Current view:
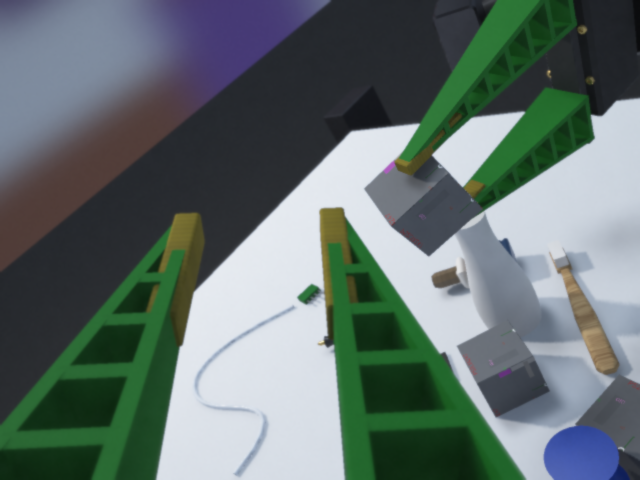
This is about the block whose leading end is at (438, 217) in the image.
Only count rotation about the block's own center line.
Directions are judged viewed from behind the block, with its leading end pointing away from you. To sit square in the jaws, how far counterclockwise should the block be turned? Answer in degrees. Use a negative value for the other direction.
+17
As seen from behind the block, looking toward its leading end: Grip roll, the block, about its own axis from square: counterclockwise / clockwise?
clockwise
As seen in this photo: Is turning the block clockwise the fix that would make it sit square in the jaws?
yes
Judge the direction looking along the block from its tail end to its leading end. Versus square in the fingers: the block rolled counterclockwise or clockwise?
clockwise
